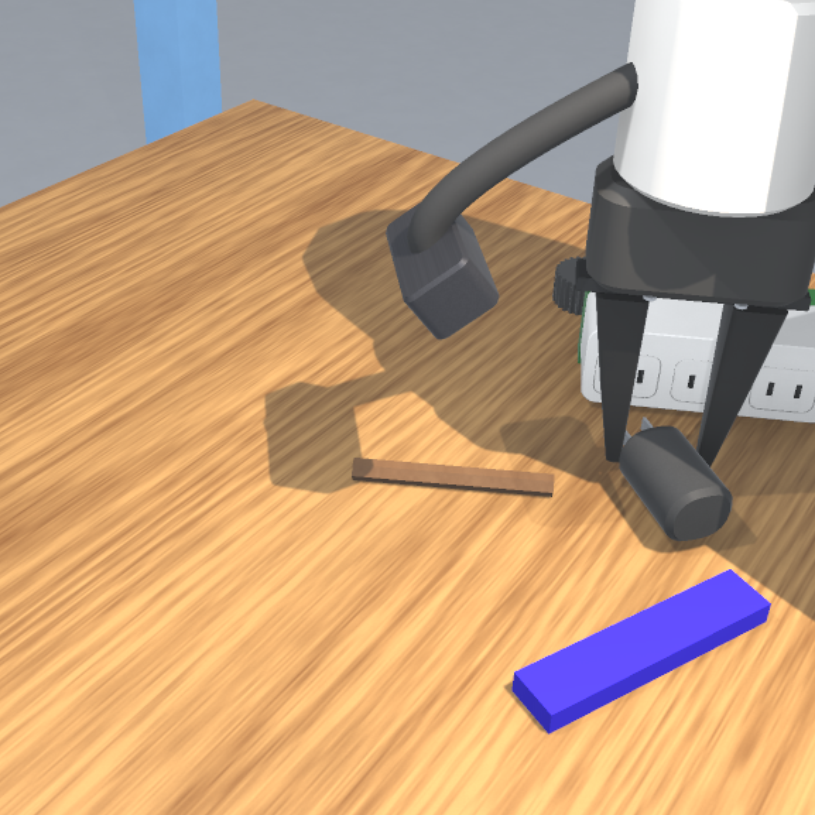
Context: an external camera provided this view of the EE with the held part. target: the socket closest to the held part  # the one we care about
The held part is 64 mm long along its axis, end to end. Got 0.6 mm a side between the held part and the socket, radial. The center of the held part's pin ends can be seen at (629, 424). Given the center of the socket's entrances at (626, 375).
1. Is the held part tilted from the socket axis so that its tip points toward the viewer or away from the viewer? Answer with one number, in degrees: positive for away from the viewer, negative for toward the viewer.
-6
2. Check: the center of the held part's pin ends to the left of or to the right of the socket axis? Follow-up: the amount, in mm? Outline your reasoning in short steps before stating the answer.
Tip at (629, 424), socket at (626, 375)
Gap along the axis ≈ 37.5 mm
Pushed straight in, it lands at (626, 377)
Its miss has a component of 0.4 px to the left
Scale that way ≈ 2.16 px/mm
Offset = 0.4 / 2.16 = 0.2 mm
Final answer: Left, 0.2 mm
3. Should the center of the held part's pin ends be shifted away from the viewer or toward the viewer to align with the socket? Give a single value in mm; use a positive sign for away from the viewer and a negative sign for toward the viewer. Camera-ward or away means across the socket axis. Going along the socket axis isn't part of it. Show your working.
Tip at (629, 424), socket at (626, 375)
Gap along the axis ≈ 37.5 mm
Pushed straight in, it lands at (626, 377)
Its miss has a component of 2.1 px away from the viewer
Scale that way ≈ 1.76 px/mm
Offset = 2.1 / 1.76 = 1.2 mm
Final answer: -1.2
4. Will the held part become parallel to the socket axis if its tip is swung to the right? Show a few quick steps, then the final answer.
Tip at (629, 424)
50 mm back along its center line: (685, 496)
If it were straight, that would be at (635, 497)
The difference has a component of 50.5 px to the right
At about 2.49 px/mm, that's 50.5 / 2.49 = 20.3 mm
Its rear end leans asin(20.3 / 50) = 24° that way, so its tip points to the left
Final answer: Yes
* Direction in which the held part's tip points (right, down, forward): [-0.31, -0.53, 0.79]
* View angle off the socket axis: 34°
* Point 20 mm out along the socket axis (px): (628, 399)
